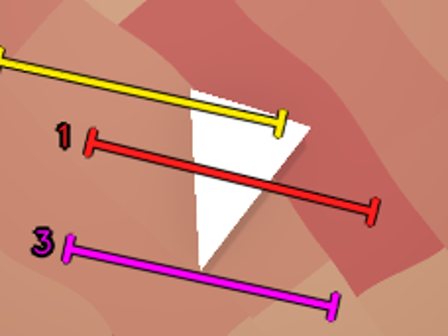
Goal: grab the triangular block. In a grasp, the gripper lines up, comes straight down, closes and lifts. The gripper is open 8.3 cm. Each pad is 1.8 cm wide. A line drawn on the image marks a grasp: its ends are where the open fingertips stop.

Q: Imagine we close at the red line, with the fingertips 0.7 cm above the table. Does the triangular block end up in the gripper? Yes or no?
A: Yes
